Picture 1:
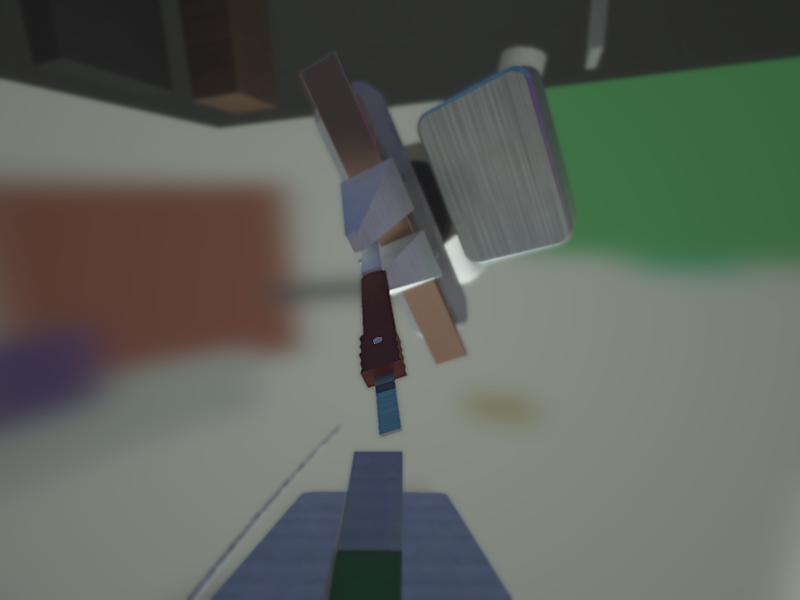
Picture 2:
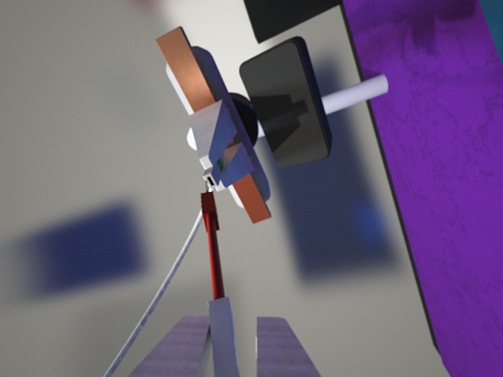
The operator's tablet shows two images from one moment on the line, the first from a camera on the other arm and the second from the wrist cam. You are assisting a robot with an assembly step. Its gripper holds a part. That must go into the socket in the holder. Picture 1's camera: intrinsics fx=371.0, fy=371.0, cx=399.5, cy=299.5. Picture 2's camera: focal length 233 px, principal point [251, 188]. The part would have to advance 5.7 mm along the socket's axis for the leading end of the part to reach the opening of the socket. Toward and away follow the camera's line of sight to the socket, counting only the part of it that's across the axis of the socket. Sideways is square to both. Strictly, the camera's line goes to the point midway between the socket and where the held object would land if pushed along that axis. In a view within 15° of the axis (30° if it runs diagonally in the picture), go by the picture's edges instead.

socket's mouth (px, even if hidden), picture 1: [378, 459]
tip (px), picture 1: [390, 433]
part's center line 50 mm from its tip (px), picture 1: [374, 286]
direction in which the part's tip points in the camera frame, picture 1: [0.11, 0.51, -0.85]
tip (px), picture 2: [206, 184]
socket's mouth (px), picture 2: [210, 181]
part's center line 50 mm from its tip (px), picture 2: [217, 283]
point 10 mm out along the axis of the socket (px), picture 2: [207, 191]
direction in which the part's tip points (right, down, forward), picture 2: [-0.21, -0.49, 0.85]
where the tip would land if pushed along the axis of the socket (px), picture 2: [209, 178]
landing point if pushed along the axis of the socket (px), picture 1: [389, 459]
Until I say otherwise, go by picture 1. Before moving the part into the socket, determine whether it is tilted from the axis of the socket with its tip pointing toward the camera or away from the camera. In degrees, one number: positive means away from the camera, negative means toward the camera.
9
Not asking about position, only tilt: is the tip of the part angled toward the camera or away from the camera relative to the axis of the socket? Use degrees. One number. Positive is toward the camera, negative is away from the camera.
-9
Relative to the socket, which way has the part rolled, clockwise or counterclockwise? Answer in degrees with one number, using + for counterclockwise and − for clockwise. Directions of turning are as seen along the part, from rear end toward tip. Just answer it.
-18
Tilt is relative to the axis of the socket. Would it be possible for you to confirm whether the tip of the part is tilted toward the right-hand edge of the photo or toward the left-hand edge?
It is tilted toward the right-hand edge.
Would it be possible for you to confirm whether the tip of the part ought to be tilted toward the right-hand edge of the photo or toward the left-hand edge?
It ought to be tilted toward the left-hand edge.
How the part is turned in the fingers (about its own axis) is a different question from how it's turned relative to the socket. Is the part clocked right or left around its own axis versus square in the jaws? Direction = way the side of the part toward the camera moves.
right
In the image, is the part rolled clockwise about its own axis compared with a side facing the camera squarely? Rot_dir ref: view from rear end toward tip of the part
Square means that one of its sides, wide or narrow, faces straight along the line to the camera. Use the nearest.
yes
